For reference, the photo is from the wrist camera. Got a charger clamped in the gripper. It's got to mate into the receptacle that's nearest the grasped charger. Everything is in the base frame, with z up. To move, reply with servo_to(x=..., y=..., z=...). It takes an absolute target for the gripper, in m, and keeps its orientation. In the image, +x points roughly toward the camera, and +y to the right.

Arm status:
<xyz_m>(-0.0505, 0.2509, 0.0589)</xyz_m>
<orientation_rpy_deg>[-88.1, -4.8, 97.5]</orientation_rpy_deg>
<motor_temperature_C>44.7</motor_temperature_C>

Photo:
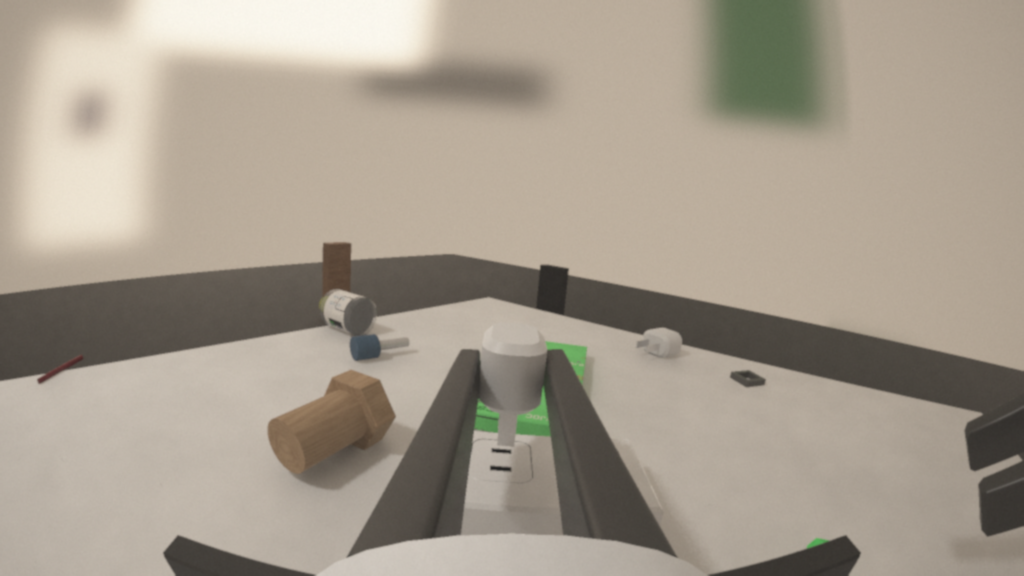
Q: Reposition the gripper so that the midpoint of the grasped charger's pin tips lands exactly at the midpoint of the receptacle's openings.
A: servo_to(x=-0.0506, y=0.2499, z=0.0482)
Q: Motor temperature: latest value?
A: 44.7 C
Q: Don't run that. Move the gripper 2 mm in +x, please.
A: servo_to(x=-0.0485, y=0.2509, z=0.0589)
